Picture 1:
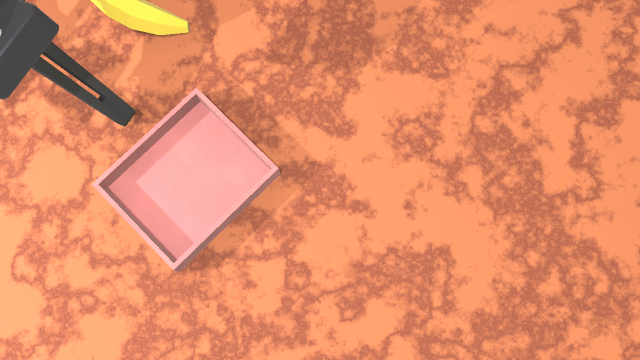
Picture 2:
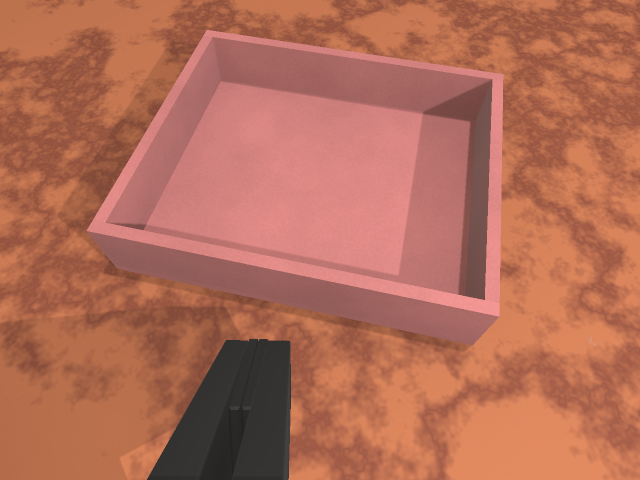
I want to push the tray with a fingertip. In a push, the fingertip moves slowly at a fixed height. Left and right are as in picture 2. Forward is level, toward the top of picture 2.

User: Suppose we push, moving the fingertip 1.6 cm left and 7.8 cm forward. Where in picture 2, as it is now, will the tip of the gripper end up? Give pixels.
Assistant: (229, 152)

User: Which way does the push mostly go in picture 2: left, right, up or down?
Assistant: up

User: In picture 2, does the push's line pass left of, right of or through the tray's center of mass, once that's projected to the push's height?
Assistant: Left of it

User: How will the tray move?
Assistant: It slides, and turns clockwise by about 30° (seen from above).

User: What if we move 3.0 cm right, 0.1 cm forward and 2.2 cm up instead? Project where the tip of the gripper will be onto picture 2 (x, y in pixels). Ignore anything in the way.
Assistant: (378, 337)
